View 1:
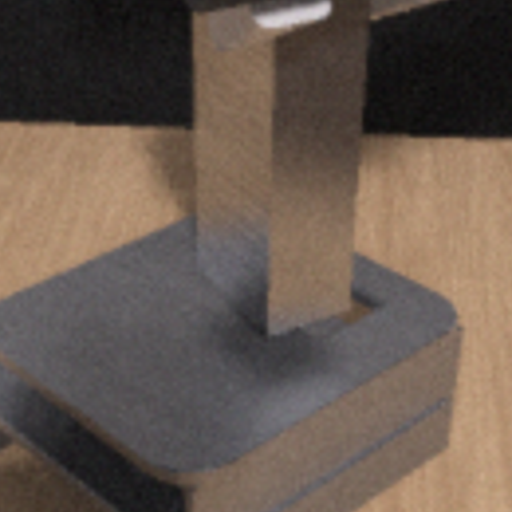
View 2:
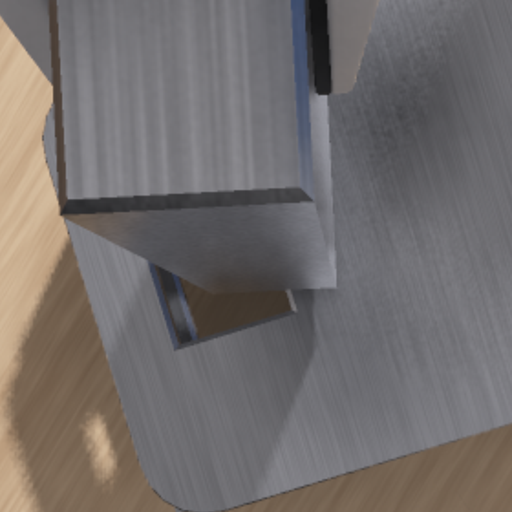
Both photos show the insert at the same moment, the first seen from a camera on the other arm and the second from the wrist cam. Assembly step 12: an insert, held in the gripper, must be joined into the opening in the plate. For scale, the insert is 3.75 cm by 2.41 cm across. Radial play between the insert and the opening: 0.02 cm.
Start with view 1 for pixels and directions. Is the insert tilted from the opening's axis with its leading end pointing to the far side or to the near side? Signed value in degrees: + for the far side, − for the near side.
0

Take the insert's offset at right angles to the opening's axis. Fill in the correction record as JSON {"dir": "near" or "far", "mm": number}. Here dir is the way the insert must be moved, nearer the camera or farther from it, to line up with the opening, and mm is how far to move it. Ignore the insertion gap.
{"dir": "far", "mm": 13.0}

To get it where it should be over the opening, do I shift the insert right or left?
right

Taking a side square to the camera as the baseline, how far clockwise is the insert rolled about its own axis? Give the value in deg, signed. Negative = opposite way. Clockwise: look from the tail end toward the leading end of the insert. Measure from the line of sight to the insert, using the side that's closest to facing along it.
-31

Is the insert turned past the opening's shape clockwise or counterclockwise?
clockwise

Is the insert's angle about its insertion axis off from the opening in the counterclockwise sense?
No.
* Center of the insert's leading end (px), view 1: (271,292)
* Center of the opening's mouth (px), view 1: (302,292)
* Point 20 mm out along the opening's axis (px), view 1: (305,228)
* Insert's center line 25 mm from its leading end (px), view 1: (273,208)
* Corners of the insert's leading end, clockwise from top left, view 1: (203,272), (273,252), (342,313), (269,336)
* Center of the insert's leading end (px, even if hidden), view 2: (270,195)
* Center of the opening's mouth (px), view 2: (207,238)
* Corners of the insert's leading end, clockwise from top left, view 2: (210,108), (321,101), (330,282), (219,288)
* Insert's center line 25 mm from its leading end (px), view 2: (256,166)
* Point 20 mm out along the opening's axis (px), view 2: (189,222)
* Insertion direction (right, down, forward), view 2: [0.02, -0.01, 1.00]
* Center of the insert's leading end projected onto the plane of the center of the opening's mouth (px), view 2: (274,202)
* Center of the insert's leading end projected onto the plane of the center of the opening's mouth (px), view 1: (270,317)

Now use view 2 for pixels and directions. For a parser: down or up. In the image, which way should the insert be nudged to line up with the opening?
down

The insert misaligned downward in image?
No

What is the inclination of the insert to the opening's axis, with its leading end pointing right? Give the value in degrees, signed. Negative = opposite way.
0
